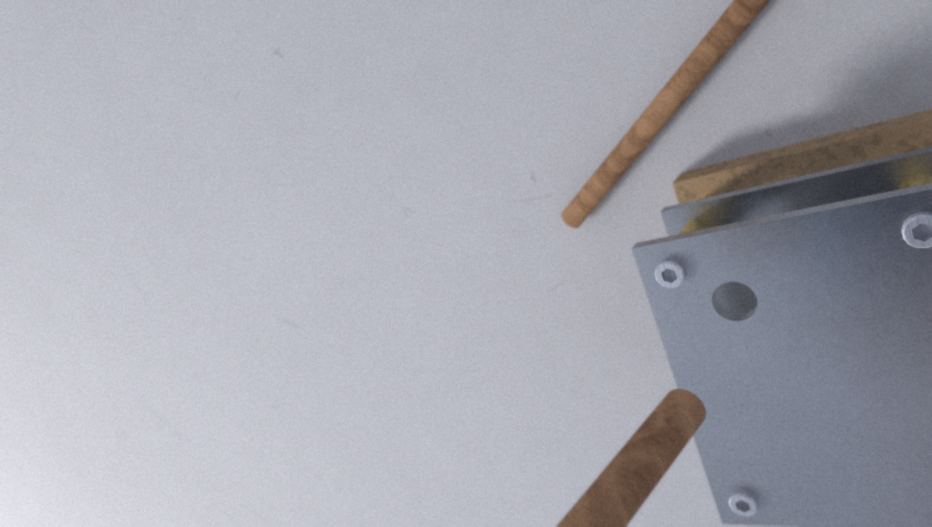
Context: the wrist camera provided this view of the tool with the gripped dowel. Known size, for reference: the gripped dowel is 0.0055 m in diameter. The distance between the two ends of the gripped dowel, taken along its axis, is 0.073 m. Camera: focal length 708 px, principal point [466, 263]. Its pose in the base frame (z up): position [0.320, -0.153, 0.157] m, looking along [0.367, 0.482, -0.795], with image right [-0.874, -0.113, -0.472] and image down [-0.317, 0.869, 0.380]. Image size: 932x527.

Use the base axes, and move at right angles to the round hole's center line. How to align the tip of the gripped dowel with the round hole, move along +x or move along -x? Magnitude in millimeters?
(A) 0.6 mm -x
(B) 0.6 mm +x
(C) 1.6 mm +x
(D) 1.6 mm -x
A
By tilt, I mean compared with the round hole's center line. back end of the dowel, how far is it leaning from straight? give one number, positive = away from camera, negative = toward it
+4°
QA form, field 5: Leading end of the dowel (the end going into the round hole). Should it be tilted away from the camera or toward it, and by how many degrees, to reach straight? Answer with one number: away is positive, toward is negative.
4°
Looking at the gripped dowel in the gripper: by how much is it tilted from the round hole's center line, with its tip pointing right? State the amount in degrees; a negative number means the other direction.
10
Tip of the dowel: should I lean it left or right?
Left.
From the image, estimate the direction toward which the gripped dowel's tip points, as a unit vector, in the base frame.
[-0.17, -0.06, -0.98]
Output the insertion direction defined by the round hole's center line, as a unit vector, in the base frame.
[0.00, 0.00, -1.00]
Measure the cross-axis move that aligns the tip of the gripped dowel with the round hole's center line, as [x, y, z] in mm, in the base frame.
[-0.6, 0.0, 0.0]
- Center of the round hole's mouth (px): [734, 301]
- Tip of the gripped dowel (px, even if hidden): [686, 405]
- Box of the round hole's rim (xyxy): [711, 281, 757, 321]
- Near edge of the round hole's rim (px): [741, 283]
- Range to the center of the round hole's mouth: 12.6 cm
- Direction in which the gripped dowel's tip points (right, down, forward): [0.62, -0.38, 0.69]
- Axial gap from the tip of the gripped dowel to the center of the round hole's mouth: 32.4 mm
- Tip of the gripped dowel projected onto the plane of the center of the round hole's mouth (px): [730, 300]
